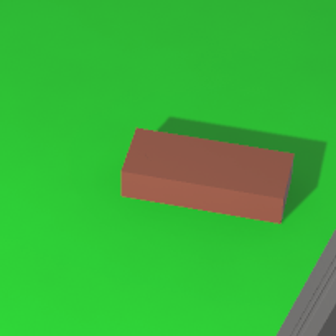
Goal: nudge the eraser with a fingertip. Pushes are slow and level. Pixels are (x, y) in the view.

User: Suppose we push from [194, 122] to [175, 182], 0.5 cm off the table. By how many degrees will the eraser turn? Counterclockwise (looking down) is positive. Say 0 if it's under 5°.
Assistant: 32

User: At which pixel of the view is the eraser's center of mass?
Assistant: [207, 175]

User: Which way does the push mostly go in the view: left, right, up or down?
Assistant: down
